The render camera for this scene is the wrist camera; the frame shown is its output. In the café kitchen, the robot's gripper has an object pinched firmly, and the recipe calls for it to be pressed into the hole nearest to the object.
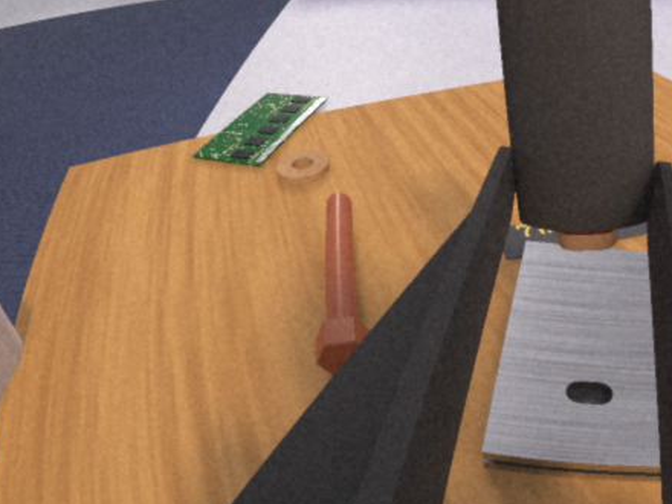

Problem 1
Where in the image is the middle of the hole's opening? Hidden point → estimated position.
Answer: [589, 392]
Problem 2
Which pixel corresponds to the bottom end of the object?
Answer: [587, 241]
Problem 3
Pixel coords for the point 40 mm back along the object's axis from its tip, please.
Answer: [575, 40]
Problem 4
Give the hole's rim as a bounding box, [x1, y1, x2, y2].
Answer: [566, 381, 612, 404]
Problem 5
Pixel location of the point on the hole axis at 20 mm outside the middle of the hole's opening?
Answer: [596, 347]
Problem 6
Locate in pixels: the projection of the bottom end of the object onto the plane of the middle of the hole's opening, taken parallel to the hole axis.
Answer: [570, 406]
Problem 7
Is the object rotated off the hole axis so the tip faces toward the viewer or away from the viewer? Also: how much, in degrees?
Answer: Toward, 5°
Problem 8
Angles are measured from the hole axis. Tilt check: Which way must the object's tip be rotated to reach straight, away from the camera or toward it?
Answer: The tip must be rotated 5° away from the camera.
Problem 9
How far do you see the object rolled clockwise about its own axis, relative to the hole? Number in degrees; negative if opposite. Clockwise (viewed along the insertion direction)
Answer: 0
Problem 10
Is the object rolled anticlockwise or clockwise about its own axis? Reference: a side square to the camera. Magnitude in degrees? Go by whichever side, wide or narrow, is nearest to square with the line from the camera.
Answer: Clockwise, 4°
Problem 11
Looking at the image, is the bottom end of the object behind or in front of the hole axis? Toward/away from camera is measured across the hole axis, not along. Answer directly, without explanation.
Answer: In front
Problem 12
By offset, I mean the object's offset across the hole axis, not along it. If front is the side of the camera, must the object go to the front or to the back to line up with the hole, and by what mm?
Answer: To the back, 5.4 mm.
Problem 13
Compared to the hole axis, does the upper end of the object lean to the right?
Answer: No
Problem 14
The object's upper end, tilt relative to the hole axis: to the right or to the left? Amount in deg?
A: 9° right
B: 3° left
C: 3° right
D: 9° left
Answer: D
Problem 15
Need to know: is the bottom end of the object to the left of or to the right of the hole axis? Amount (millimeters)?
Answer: Left, 4.8 mm
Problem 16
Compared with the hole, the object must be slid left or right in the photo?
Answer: Right
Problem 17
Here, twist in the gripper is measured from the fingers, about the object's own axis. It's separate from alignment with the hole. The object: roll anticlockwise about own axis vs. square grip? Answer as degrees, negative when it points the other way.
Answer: 0
